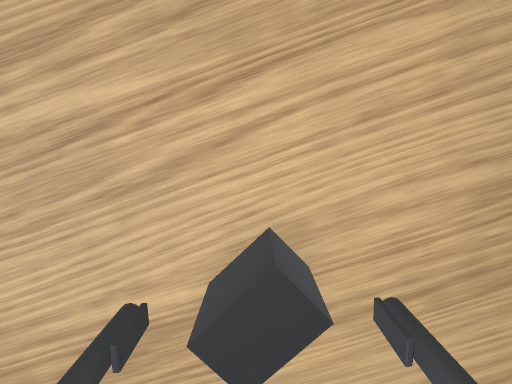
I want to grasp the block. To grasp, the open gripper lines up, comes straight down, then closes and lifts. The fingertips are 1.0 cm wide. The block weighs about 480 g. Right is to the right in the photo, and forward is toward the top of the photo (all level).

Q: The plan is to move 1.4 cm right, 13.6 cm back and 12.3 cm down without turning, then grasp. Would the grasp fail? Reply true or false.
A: true

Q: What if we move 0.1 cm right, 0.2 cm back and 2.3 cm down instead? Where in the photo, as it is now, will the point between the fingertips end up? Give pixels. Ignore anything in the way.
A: [262, 286]

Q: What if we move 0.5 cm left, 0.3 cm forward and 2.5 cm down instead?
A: [249, 275]

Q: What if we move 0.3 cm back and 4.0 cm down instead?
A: [259, 272]

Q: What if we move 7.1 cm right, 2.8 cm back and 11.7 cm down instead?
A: [343, 259]

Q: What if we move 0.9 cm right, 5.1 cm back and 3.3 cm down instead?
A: [275, 360]

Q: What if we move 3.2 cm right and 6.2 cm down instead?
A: [310, 252]

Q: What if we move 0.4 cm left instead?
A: [249, 310]

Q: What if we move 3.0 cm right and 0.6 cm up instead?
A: [340, 319]
